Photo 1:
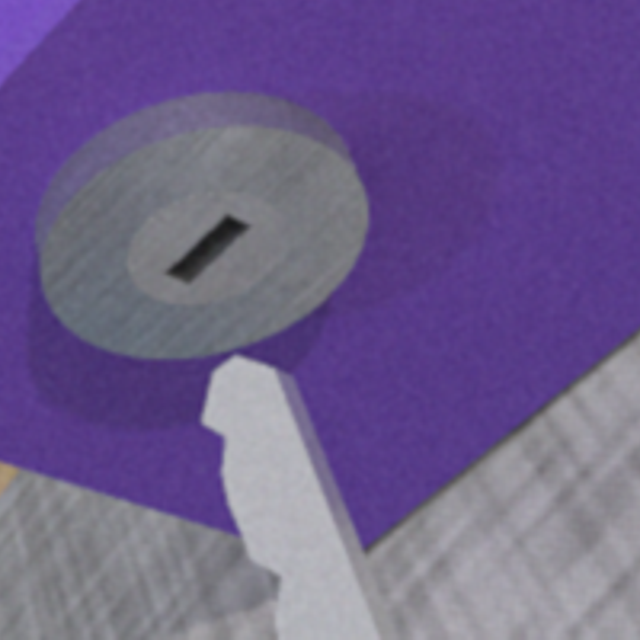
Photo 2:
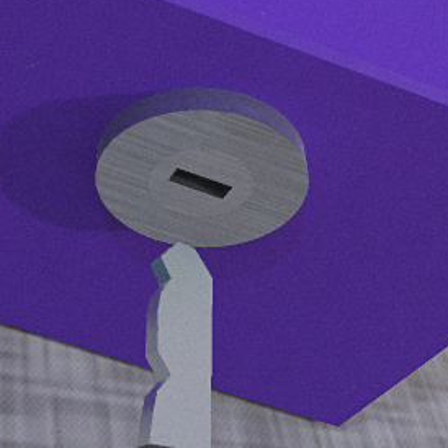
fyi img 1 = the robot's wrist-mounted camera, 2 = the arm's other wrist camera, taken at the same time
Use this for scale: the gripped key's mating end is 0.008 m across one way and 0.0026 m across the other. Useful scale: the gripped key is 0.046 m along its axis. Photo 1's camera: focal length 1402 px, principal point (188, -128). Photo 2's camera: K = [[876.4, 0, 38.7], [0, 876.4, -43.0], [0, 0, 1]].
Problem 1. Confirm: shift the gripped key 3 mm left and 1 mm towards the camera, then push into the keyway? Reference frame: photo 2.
Not yet. That move goes the wrong way. Tilt the gripped key's tail end 3° right and 6° towards the camera, pivoting on its tip. Twist it 8° counterclockwise, as seen from its tail end. Shift the gripped key 3 mm right and 1 mm towards the camera. Then push it straight in.
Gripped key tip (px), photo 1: (233, 368)
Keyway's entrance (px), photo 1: (207, 249)
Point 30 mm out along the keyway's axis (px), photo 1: (301, 586)
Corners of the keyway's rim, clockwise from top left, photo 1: (163, 273), (226, 213), (252, 225), (189, 284)
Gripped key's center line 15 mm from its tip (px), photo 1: (299, 545)
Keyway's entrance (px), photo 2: (200, 183)
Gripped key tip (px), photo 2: (181, 249)
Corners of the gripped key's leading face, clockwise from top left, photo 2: (167, 249), (178, 241), (194, 248), (183, 255)
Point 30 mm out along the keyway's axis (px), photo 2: (210, 402)
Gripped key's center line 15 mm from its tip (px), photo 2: (176, 367)
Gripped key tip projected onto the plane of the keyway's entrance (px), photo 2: (179, 186)
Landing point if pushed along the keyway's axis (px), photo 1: (207, 272)
